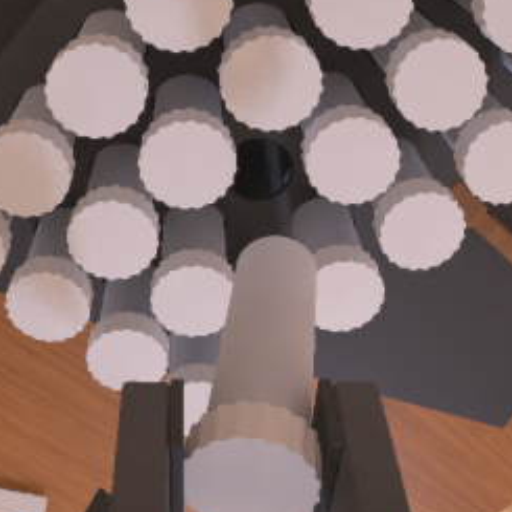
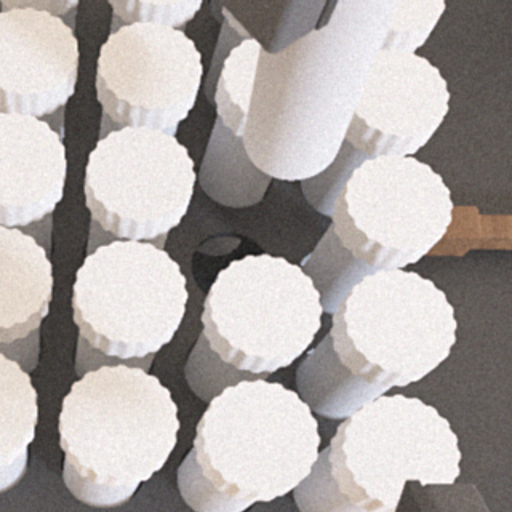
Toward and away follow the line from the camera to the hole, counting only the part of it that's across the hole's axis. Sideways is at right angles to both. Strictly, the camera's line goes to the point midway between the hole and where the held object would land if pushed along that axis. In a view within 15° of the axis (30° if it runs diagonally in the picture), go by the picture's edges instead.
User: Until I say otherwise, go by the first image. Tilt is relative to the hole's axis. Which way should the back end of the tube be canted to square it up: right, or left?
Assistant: It should be canted right.
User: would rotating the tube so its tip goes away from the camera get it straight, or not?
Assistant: no
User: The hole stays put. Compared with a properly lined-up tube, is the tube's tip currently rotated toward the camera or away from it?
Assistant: The tip is rotated 3° away from the camera.
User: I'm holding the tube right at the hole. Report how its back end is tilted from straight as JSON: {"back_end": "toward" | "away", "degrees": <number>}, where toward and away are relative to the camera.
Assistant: {"back_end": "toward", "degrees": 3}
